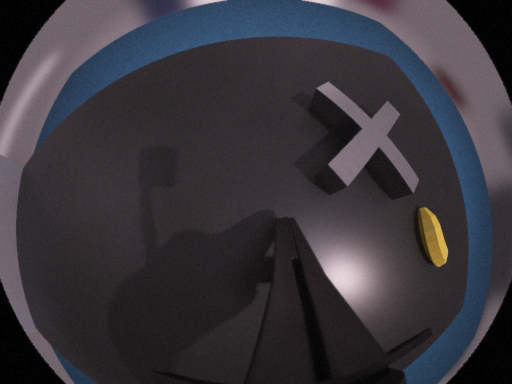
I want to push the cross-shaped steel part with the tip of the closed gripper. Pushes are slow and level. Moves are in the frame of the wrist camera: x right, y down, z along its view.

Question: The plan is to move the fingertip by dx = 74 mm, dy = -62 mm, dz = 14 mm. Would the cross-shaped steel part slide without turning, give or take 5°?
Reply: Yes
